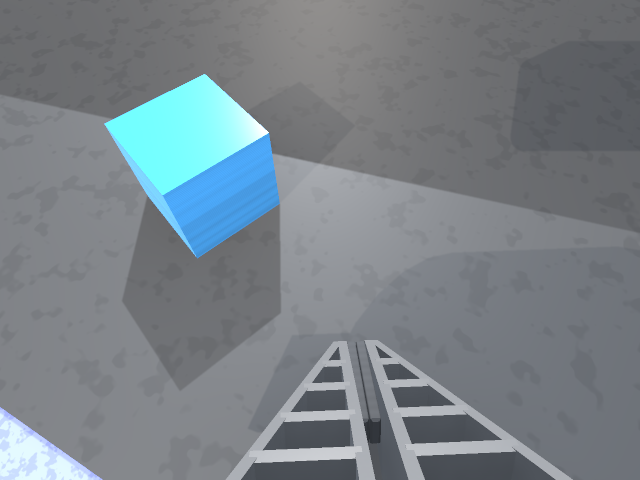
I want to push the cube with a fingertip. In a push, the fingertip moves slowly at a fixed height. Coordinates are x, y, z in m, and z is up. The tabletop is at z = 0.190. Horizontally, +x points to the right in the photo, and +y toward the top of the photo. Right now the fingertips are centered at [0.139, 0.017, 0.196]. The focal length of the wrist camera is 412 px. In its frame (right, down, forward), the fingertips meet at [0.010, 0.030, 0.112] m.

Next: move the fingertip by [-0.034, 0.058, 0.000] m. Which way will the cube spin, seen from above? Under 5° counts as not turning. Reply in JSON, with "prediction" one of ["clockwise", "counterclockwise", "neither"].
{"prediction": "counterclockwise"}

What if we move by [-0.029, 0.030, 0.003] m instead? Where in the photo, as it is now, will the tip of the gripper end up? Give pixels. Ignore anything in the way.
[255, 250]

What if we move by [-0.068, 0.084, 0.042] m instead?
[116, 23]
